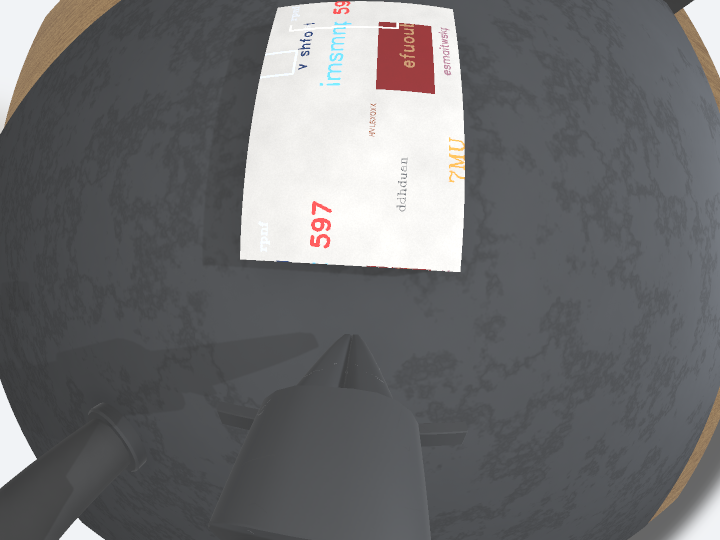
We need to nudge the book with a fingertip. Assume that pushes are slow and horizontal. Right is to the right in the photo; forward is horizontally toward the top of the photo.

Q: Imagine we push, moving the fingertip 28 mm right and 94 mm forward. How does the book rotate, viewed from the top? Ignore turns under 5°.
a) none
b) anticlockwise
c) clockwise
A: b
